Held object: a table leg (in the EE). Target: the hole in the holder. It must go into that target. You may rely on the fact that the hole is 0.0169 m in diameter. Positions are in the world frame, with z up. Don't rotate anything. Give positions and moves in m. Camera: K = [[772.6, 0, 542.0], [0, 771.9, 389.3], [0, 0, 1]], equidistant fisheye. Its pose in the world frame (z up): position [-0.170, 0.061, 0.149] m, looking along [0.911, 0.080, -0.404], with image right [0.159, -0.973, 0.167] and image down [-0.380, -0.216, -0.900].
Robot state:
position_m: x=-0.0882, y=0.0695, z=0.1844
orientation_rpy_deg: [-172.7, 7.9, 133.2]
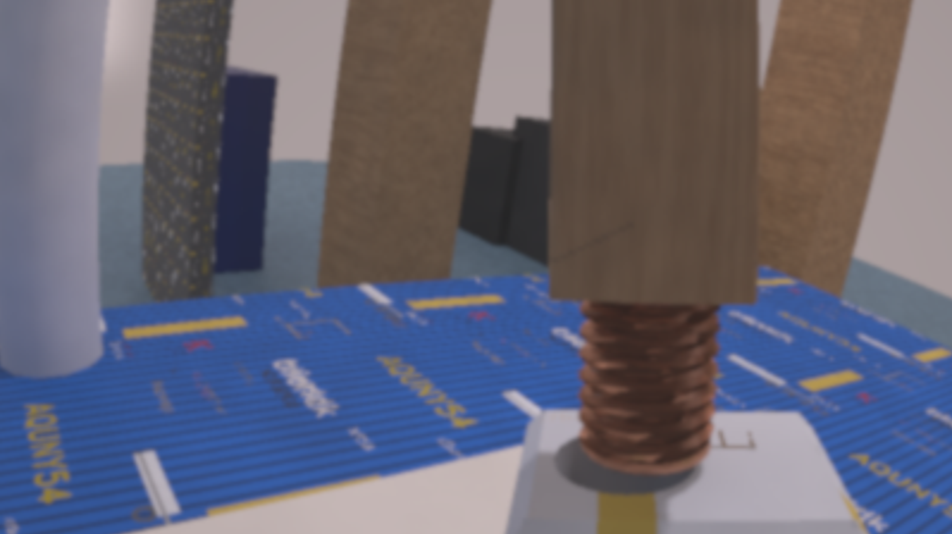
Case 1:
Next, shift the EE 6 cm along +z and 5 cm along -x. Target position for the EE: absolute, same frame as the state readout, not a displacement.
x=-0.1382, y=0.0695, z=0.2444
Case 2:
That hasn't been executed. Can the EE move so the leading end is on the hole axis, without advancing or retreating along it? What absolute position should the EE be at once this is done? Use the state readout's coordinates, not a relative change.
x=-0.0881, y=0.0718, z=0.1840
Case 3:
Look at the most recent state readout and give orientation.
[-172.7, 7.9, 133.2]
